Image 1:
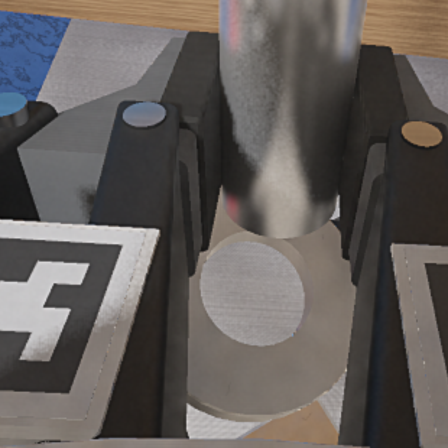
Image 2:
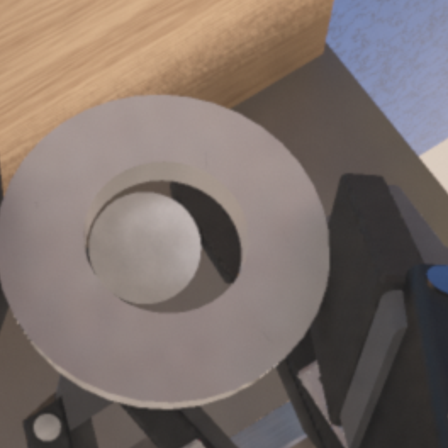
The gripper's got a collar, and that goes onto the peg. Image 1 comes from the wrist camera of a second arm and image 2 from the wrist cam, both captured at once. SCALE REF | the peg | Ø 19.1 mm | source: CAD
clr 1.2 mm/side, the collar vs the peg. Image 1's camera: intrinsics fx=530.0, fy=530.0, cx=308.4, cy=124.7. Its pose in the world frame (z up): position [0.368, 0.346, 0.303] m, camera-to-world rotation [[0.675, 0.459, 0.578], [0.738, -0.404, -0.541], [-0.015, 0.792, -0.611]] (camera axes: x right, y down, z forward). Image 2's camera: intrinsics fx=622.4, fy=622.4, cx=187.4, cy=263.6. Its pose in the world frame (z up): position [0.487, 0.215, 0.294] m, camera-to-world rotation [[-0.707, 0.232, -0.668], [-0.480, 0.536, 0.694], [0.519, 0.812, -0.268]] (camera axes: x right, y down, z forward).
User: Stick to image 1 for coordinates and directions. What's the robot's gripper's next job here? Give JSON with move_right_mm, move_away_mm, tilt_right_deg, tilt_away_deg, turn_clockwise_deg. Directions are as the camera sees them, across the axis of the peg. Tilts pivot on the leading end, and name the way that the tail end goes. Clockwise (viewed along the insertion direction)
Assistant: {"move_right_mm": 2.8, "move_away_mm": 1.9, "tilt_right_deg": 15, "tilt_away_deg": -18, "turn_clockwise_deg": 0}
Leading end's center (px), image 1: (258, 284)
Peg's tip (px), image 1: (279, 195)
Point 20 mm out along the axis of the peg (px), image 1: (274, 275)
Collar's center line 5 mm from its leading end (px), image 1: (251, 293)
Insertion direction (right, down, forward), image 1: [0.08, -0.82, -0.56]
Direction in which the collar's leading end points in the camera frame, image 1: [0.34, -0.57, -0.75]
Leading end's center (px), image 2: (164, 249)
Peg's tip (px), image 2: (145, 248)
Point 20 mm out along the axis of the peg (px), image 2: (140, 248)
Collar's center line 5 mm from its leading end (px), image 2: (167, 234)
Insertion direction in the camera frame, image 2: [-0.04, -0.03, 1.00]
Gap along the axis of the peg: 20 mm
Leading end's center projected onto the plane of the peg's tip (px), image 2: (164, 249)
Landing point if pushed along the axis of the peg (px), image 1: (262, 202)
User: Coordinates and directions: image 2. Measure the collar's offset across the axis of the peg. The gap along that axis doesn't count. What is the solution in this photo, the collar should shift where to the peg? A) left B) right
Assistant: A
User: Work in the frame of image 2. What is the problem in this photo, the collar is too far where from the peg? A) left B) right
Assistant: B
